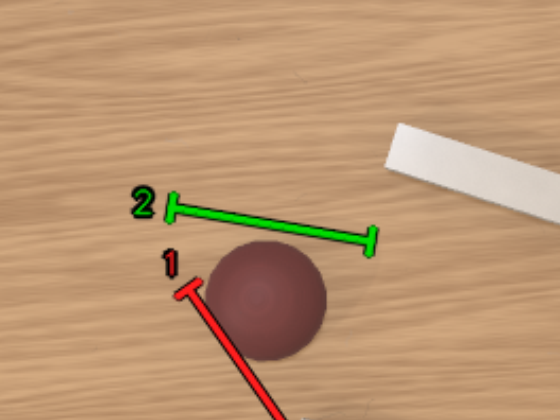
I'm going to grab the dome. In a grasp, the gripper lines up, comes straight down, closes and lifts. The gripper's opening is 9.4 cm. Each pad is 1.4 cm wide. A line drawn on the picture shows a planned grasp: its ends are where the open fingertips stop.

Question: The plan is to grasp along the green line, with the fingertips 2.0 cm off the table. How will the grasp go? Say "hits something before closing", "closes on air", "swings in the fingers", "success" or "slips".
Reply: closes on air
